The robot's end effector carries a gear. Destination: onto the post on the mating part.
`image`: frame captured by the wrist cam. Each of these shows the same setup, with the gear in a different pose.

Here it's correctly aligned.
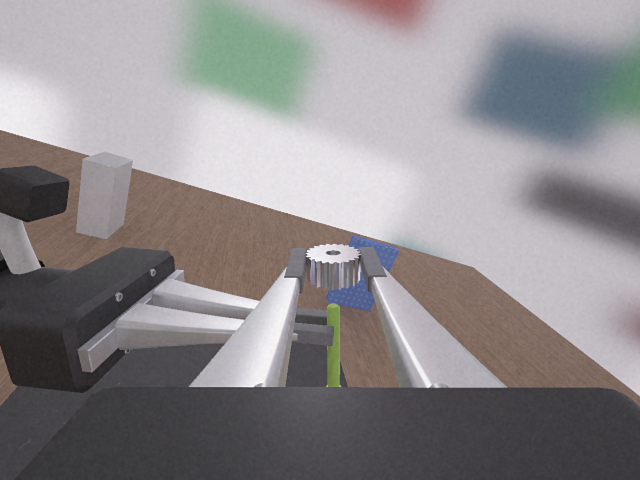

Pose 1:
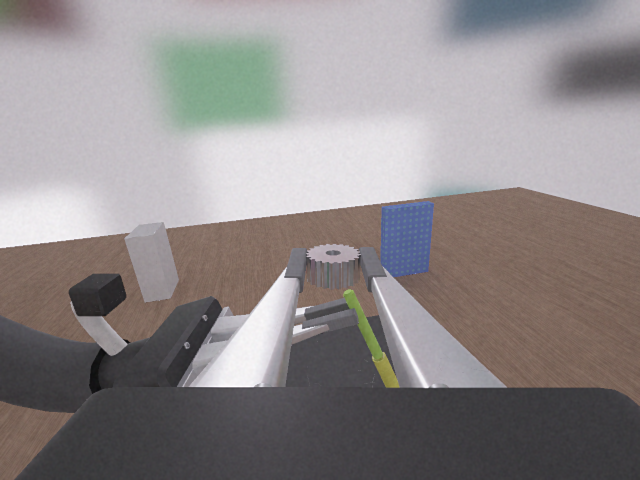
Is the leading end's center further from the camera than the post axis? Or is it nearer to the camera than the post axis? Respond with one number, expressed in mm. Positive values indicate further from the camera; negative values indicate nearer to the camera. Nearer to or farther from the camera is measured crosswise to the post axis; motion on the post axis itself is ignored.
-32
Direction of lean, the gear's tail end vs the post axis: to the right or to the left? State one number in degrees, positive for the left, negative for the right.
-23
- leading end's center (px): (333, 277)
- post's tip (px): (347, 291)

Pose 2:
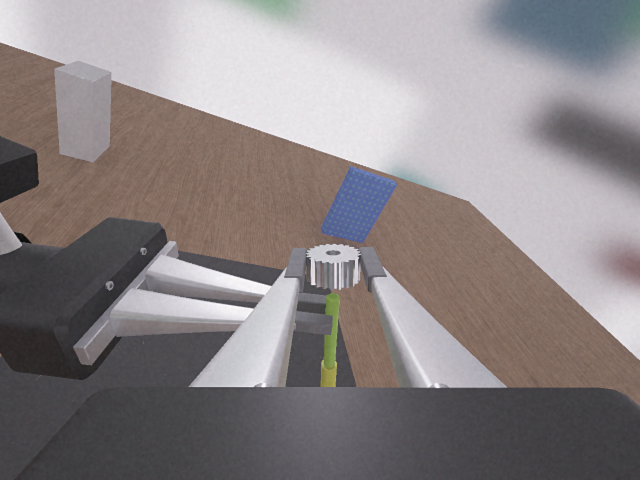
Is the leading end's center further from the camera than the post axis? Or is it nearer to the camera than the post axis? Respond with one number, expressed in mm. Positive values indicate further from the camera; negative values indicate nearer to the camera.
4
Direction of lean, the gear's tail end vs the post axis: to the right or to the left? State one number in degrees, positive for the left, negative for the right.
3
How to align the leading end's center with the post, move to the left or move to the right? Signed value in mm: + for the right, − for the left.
0
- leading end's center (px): (333, 277)
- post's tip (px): (333, 295)

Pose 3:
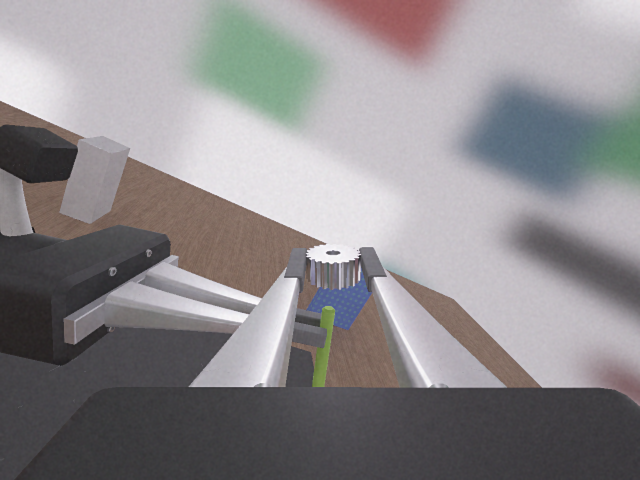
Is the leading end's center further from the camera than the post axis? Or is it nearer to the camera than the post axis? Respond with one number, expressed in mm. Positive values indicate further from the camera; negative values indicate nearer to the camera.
0
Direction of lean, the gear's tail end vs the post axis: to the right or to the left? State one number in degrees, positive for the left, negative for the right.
7
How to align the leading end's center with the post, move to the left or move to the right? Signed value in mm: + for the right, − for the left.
0
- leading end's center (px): (333, 277)
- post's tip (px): (329, 307)

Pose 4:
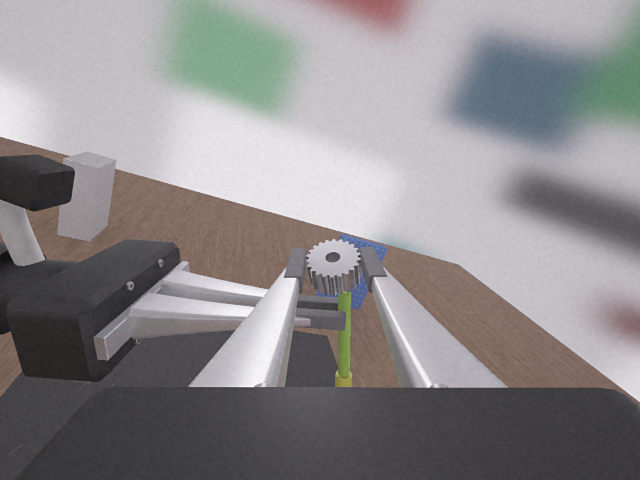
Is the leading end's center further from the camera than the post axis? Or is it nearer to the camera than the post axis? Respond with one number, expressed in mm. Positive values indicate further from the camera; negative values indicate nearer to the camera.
-1
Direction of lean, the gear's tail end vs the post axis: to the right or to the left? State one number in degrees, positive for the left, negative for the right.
4
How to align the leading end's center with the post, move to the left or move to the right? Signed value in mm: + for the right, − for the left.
6
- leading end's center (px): (335, 275)
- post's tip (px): (344, 291)

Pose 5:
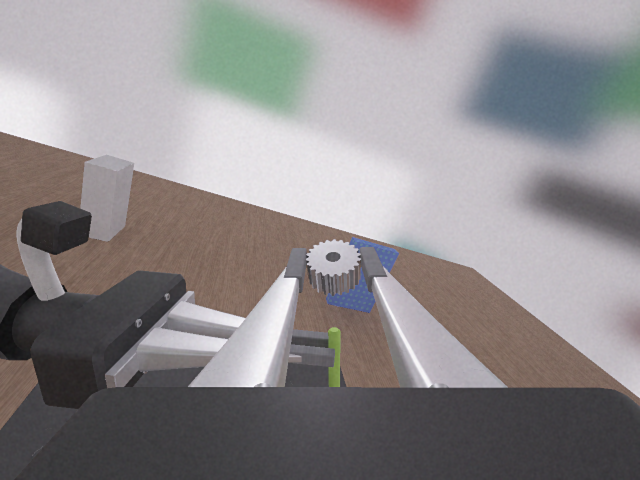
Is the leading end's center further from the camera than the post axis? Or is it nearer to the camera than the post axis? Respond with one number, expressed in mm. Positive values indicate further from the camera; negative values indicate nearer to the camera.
-6
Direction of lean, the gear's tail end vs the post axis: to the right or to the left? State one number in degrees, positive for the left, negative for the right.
3
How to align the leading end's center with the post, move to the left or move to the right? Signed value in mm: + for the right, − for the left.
0
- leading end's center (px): (334, 275)
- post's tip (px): (334, 329)

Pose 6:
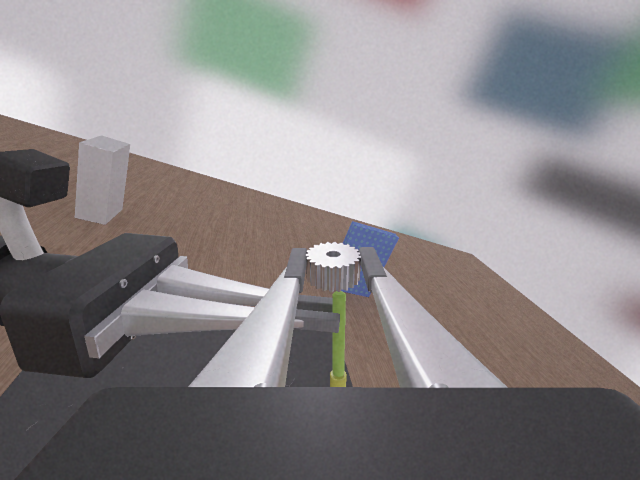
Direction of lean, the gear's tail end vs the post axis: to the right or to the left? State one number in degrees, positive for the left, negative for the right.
-1
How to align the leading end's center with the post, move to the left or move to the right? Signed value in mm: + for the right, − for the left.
4
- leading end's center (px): (332, 277)
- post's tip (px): (339, 292)

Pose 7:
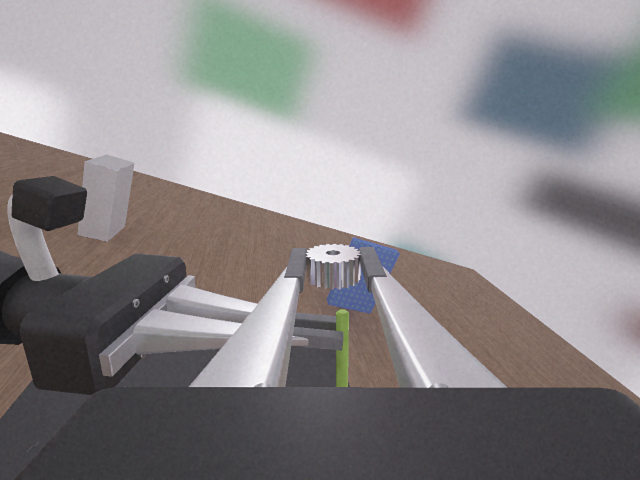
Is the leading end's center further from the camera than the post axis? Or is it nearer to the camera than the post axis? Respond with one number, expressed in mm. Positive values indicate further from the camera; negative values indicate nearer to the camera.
-5
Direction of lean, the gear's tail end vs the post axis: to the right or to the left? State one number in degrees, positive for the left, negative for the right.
0
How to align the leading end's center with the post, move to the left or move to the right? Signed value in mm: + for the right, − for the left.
6
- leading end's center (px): (333, 277)
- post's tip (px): (342, 311)
